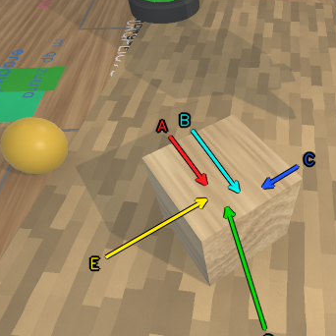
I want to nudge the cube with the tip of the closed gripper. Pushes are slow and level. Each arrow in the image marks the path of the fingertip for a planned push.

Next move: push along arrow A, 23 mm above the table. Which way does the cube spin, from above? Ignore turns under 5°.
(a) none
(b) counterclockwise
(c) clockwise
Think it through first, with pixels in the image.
The push goes from (170, 137) to (205, 183).
In the image, it goes mostly down.
The center of mass is at (222, 199). Projected to the push's height, it's at (222, 206).
The push's line passes through the center of mass.
Pushing down, through the center of mass, slides it with almost no turn.
Answer: a
